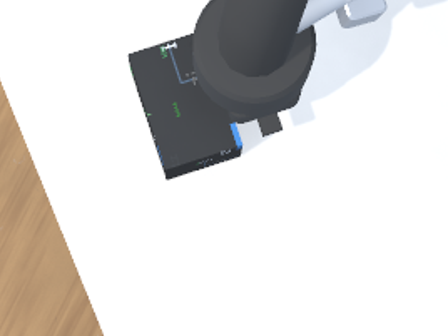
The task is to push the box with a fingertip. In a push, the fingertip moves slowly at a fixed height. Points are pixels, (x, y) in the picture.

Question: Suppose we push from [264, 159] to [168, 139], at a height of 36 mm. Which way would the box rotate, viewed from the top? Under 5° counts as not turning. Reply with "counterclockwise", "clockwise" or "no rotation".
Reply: clockwise
